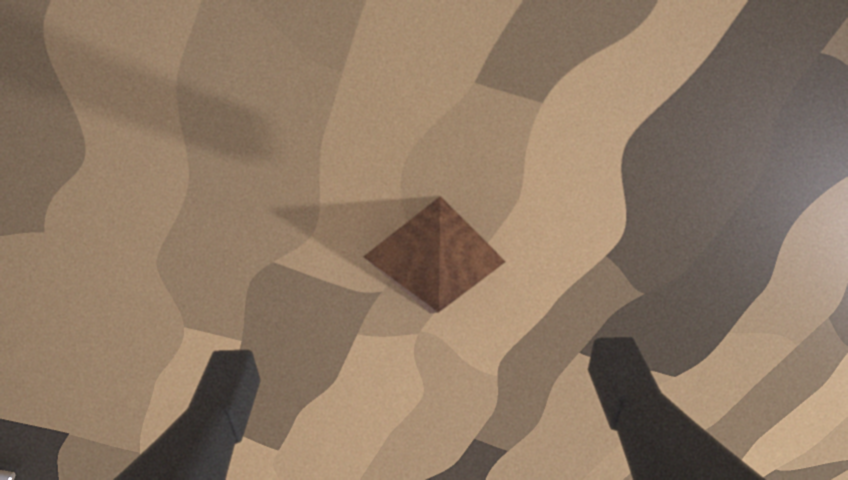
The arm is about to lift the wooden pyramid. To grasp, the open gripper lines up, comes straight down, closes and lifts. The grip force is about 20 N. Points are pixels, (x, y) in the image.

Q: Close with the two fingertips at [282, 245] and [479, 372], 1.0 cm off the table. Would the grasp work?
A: No.
